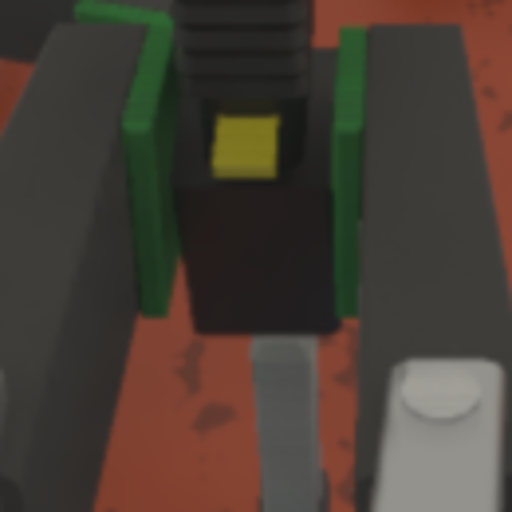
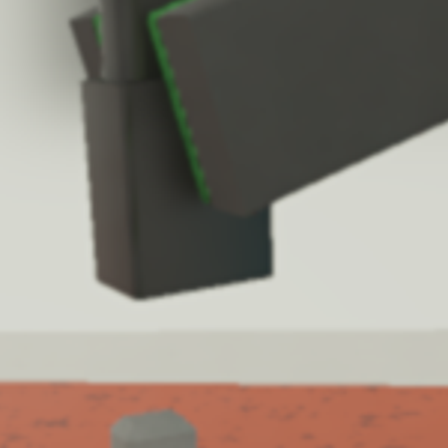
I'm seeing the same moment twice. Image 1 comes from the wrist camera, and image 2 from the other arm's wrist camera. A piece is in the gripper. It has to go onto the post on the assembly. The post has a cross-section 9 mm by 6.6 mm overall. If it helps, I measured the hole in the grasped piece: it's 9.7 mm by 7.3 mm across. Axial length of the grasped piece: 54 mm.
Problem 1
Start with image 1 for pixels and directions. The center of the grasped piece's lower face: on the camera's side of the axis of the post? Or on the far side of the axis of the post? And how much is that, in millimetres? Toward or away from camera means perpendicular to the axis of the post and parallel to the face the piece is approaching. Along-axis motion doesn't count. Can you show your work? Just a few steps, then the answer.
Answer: Image 1: bottom at (271, 265), post at (283, 316)
Image 2: bottom at (182, 280), post at (152, 415)
Let g be the gap along the axis, d the offset away from image 1's camera, and s the offset to the right in image 1
s ≈ -0.9 mm
In image 1 it looks 4.9 mm out along the axis: 0.54 g + 0.84 d = 4.9
In image 2 it looks 14.7 mm out along the axis: 0.96 g - 0.12 d + 0.24 s = 14.7
Solving: g = 15.1 mm, d = -3.8 mm
Answer: 3.8 mm to the camera's side
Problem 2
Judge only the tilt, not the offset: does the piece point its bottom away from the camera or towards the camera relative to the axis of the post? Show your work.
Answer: If it were straight, the piece would be seen about 35° from end-on
It's seen about 37° from end-on
Its tail end leans 37 - 35 = 2° away from the camera, so its bottom points towards the camera
Answer: Towards
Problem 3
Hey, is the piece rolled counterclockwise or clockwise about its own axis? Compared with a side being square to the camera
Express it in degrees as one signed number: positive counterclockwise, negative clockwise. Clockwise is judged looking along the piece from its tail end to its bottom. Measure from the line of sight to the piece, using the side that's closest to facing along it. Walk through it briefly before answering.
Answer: Across its bottom, its midline runs from (199, 265) to (344, 265)
Square to the camera, that would run from (198, 272) to (343, 257)
So it's rolled about 7° clockwise
Answer: -7
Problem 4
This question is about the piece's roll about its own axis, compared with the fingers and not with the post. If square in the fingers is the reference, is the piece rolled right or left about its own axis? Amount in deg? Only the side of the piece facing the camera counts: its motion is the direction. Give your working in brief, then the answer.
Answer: Across its bottom, its midline runs from (199, 265) to (344, 265)
Square in the fingers, that would run from (199, 265) to (344, 265)
So it's rolled about 0°
Answer: 0°
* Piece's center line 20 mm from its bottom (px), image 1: (259, 126)
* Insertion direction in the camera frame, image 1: [-0.02, 0.72, 0.70]
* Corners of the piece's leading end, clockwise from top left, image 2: (92, 282), (224, 259), (278, 278), (135, 303)
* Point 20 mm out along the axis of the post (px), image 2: (146, 238)
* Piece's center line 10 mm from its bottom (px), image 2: (177, 187)
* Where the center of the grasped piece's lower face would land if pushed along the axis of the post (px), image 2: (185, 411)
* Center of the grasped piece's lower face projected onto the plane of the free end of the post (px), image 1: (276, 349)
